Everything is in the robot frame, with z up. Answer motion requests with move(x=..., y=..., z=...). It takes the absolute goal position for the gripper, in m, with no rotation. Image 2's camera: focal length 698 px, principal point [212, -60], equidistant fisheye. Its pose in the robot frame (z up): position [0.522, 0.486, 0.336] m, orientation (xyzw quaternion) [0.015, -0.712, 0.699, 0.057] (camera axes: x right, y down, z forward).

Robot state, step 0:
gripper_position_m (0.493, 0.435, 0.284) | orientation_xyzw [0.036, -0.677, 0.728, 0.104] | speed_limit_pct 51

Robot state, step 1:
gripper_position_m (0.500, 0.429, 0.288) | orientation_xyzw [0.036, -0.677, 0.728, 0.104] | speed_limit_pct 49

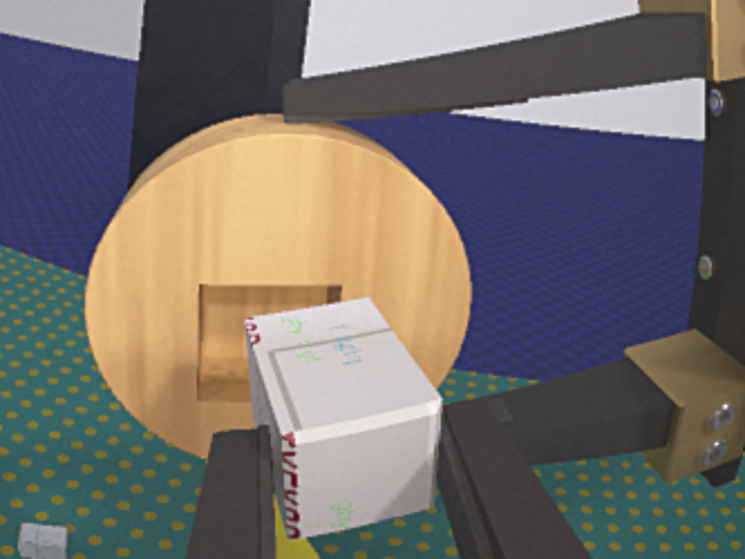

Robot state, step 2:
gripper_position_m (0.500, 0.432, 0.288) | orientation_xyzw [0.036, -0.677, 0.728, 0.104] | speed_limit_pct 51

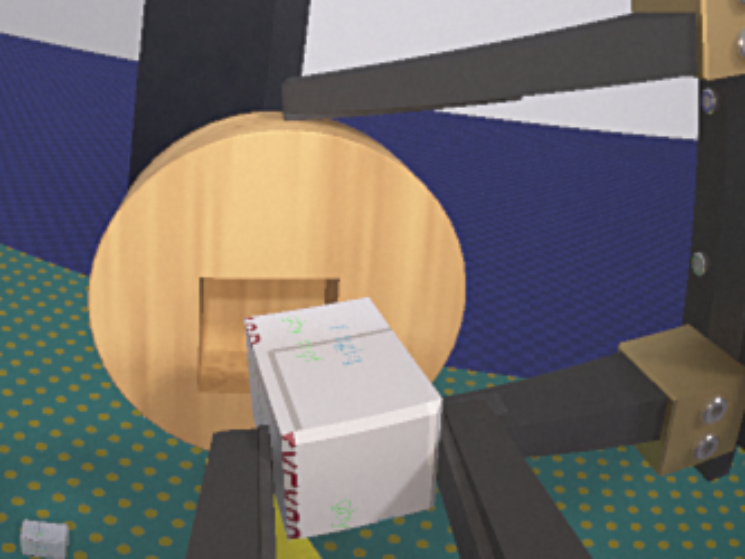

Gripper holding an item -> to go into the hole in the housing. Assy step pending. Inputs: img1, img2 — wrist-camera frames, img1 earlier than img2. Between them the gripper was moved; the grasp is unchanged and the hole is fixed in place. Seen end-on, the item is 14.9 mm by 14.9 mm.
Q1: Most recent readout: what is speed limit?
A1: 51%

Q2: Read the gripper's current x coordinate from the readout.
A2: 0.500 m

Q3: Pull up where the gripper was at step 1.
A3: (0.500, 0.429, 0.288)
